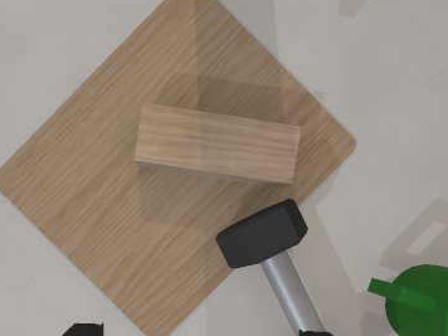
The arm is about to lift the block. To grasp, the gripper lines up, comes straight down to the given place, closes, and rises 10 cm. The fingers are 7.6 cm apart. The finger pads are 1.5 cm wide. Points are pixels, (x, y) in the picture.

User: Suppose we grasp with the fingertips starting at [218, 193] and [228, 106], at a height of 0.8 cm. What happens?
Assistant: It's held firmly, and lifts cleanly.
